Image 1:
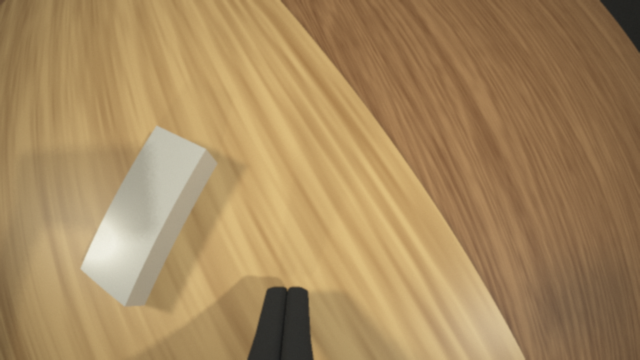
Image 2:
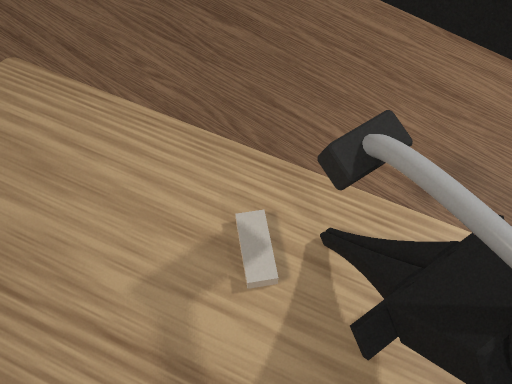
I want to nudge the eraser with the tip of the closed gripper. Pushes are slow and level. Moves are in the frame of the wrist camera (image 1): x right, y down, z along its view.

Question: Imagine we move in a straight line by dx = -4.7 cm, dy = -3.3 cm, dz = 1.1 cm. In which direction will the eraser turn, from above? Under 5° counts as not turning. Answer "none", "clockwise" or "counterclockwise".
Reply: counterclockwise

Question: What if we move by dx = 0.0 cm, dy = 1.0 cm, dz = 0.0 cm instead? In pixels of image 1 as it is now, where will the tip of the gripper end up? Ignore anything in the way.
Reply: (289, 327)

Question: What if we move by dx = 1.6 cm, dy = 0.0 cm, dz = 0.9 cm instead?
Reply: (341, 287)

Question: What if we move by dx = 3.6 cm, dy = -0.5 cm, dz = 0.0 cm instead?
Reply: (409, 279)

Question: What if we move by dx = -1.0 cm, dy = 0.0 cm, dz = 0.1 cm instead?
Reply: (257, 294)

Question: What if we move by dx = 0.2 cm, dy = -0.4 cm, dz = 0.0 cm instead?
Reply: (295, 284)
